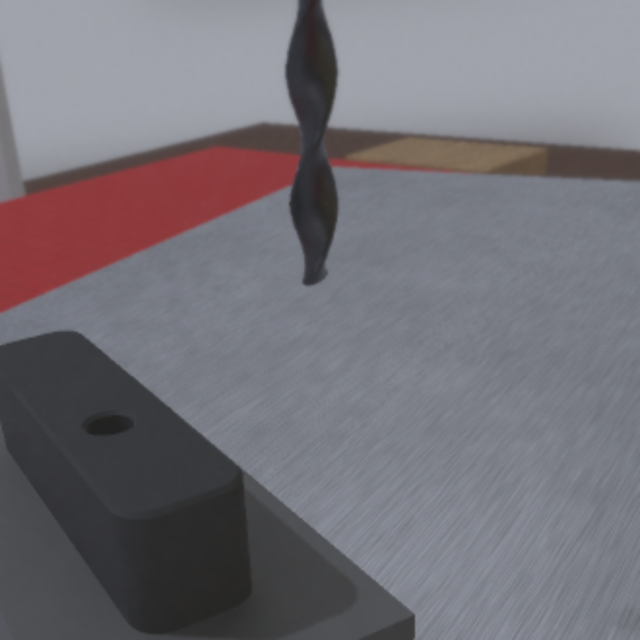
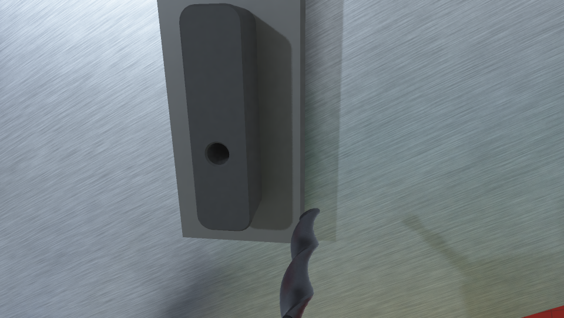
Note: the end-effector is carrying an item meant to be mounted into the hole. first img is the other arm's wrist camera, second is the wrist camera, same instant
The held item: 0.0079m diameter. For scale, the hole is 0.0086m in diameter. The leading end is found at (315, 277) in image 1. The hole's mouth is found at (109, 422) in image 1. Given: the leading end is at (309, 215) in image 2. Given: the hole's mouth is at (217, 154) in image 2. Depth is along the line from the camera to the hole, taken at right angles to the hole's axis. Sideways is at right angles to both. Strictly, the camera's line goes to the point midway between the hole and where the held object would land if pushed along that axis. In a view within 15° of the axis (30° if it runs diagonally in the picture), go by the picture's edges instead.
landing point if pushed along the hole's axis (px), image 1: (318, 393)
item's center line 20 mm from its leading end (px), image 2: (303, 252)
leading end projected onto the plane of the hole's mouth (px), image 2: (313, 189)
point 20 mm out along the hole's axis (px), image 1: (92, 315)
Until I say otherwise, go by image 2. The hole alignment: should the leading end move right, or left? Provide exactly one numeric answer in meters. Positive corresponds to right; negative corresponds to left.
-0.0375
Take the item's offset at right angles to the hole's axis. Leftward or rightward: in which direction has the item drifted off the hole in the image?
Rightward
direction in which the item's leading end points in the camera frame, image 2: [0.15, -0.36, 0.92]
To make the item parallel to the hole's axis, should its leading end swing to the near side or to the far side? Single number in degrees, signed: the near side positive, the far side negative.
-3.1
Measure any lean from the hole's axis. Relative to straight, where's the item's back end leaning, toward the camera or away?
It's leaning away from the camera.
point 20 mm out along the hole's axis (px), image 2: (199, 173)
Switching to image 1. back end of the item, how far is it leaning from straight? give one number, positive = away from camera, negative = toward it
-3.2°
